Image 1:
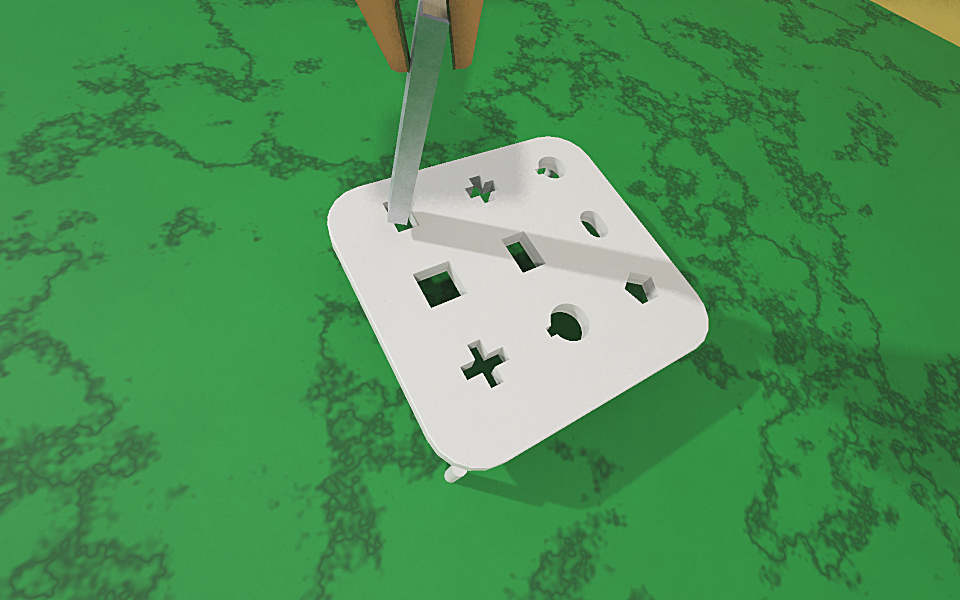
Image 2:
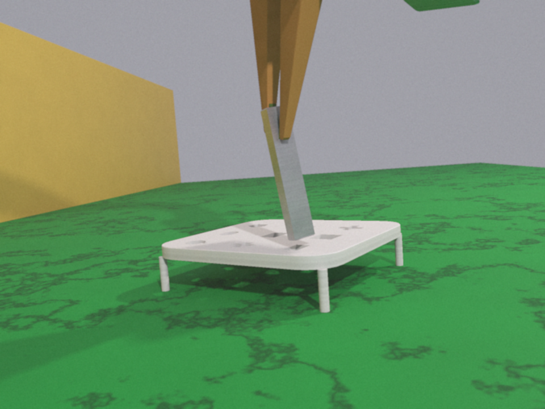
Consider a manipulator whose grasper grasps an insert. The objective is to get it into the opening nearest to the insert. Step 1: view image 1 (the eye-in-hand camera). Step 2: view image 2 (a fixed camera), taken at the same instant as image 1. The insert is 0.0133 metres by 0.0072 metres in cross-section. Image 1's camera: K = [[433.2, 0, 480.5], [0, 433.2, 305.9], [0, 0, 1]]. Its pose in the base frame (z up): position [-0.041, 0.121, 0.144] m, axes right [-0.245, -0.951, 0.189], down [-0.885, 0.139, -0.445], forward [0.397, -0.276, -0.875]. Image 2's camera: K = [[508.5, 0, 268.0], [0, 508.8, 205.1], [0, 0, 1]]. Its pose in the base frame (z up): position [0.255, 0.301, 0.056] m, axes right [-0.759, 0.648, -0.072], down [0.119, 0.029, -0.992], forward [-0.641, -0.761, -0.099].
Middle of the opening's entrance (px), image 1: [400, 214]
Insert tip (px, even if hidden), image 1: [397, 211]
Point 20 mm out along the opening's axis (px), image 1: [402, 178]
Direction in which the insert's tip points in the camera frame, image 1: [-0.28, 0.53, 0.80]
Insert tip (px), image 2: [301, 237]
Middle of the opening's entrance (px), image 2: [296, 247]
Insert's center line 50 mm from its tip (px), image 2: [282, 148]
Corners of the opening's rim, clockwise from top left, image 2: [282, 249], [296, 244], [310, 245], [296, 250]
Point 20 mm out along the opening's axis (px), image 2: [294, 211]
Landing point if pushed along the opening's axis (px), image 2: [302, 247]
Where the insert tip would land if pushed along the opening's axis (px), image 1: [397, 220]

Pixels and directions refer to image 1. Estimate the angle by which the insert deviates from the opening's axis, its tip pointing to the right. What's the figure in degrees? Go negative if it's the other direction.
-5.9

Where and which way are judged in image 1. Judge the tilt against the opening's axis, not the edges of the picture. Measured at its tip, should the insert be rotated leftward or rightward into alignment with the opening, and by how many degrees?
Rightward, 5.9°

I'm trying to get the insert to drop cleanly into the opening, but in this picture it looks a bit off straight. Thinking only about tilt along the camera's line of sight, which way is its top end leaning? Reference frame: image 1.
Away from the camera

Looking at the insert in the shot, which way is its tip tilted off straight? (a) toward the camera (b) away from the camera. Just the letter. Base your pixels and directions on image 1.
a

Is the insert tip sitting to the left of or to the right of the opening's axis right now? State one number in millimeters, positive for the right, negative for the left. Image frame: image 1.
-1.4

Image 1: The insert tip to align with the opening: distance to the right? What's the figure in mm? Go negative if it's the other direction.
1.4

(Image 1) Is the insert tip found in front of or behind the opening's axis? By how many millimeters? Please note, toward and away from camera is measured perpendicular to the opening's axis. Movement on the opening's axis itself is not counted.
In front, 3.0 mm

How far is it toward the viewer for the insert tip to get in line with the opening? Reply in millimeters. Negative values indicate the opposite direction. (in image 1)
-3.0

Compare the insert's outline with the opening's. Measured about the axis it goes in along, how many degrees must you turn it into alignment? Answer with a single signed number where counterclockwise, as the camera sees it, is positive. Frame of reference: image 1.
+26.2 degrees

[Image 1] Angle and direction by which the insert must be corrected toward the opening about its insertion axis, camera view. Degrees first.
26.2° counterclockwise

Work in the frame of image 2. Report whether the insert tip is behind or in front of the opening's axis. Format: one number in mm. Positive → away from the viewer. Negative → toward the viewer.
0.4

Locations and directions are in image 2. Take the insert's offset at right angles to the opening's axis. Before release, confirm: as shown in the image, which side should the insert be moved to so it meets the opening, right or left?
Left
